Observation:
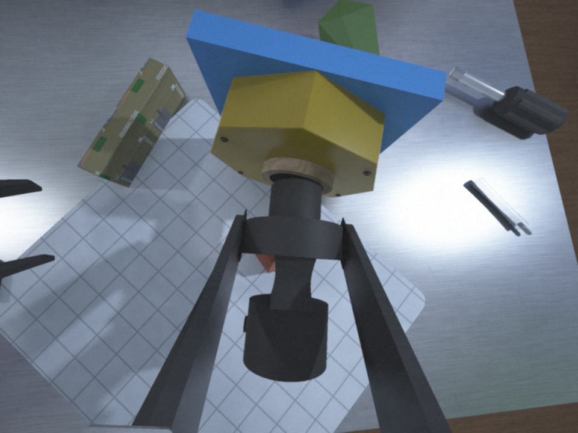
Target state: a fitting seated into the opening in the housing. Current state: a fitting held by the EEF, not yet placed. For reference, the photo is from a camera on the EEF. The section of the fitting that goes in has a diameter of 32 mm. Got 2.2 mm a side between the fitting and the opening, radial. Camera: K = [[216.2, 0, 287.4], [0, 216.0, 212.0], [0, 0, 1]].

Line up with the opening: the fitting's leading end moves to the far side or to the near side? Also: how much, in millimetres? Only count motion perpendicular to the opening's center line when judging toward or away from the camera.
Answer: Can't tell exactly from this view: probably between 2.0 mm to the far side and 13.0 mm to the far side. I'd look again from closer, or from another side.
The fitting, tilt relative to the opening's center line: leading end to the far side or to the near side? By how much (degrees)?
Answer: far side, 3°
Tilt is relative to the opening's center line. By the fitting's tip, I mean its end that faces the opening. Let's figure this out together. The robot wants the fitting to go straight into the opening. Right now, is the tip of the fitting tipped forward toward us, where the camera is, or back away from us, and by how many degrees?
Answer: Back away from us, 3 degrees.
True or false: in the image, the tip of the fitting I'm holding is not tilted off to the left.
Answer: False
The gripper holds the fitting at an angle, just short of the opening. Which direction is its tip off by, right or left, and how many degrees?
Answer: Left, 8 degrees
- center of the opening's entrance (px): (296,184)
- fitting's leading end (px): (296,186)
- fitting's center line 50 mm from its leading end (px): (290,267)
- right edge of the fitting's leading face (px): (320,188)
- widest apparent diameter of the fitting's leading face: 48 px
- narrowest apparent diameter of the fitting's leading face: 16 px
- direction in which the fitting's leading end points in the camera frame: [0.07, -0.98, 0.21]
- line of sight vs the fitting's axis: 71°
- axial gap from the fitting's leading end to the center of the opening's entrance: 3.5 mm
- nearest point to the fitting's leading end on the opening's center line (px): (295,189)
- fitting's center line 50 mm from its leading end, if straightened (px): (278,265)
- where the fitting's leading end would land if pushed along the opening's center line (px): (297,181)
